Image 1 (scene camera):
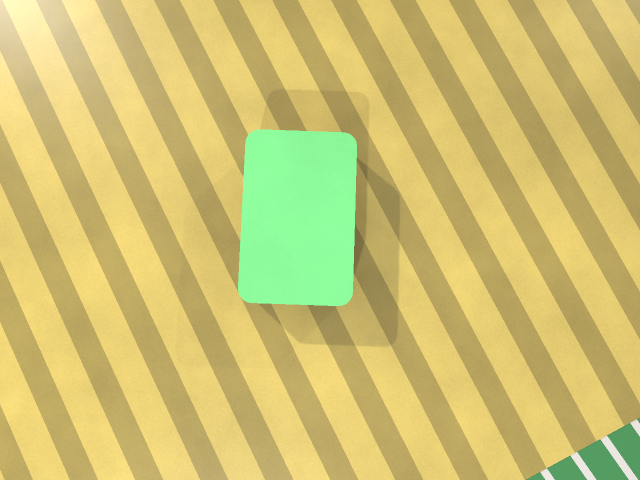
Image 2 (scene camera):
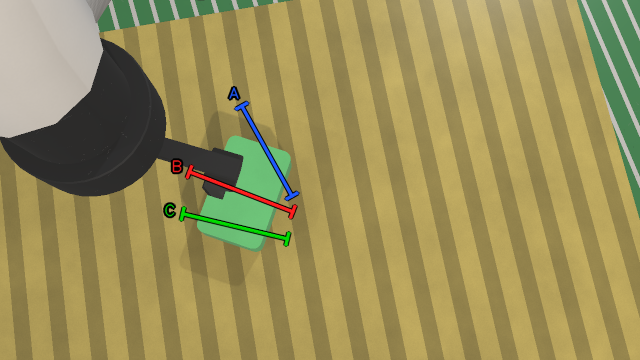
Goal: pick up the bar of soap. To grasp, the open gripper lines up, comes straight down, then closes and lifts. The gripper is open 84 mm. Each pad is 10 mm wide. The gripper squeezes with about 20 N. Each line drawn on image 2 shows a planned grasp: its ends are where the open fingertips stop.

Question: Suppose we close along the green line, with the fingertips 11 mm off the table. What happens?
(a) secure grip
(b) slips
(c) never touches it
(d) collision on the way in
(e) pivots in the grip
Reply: a

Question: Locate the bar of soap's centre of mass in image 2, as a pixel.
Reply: (245, 194)
